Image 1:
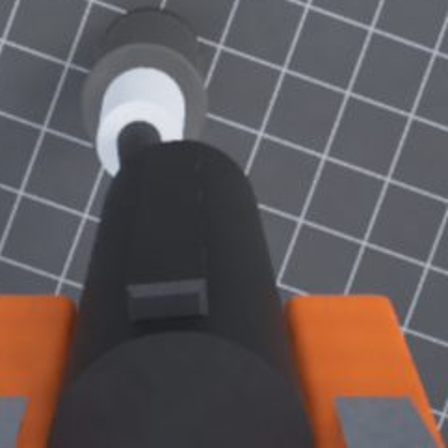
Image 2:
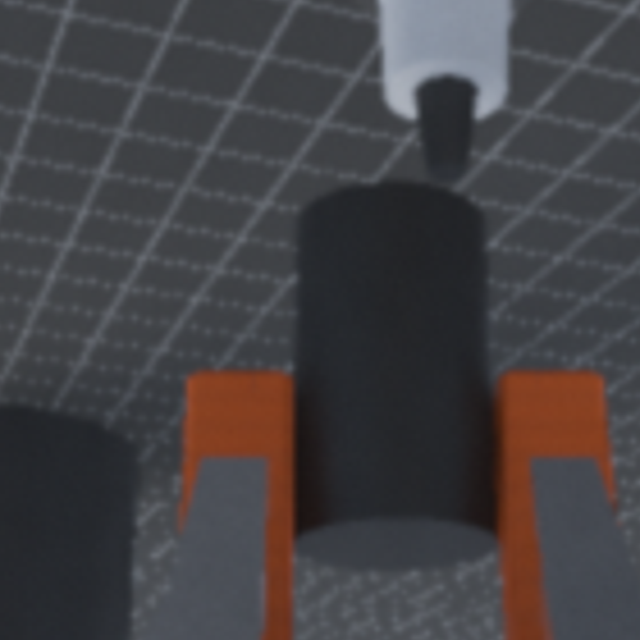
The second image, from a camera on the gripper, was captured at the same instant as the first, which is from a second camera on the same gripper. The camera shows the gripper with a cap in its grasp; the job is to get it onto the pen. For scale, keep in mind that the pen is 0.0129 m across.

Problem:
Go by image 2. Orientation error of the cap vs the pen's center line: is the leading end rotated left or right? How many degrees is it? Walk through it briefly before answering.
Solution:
Leading end at (390, 225)
30 mm back along its center line: (395, 541)
If it were straight, that would be at (390, 541)
The difference has a component of 5.1 px right
At about 11.68 px/mm, that's 5.1 / 11.68 = 0.4 mm
Its back end leans asin(0.4 / 30) = 1° that way, so its leading end points left
Answer: left, 1°
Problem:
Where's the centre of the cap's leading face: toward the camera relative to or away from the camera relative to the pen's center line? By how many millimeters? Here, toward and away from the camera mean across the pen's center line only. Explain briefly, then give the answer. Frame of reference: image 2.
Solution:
Image 2: leading end at (390, 225), pen at (446, 173)
Image 1: leading end at (180, 215), pen at (135, 172)
Let g be the gap along the axis, d the offset away from image 2's camera, and s the offset to the right in image 2
s ≈ -5.3 mm
In image 2 it looks 4.6 mm out along the axis: 0.88 g + 0.48 d + 0.01 s = 4.6
In image 1 it looks 3.9 mm out along the axis: 0.42 g - 0.89 d + 0.17 s = 3.9
Solving: g = 6.5 mm, d = -2.3 mm
Answer: toward, 2.3 mm
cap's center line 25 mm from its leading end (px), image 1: (180, 396)
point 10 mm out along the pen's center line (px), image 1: (130, 215)
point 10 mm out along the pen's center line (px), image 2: (448, 269)
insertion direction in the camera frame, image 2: [0.01, -0.95, 0.31]
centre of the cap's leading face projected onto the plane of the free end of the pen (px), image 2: (390, 162)
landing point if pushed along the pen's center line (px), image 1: (179, 187)
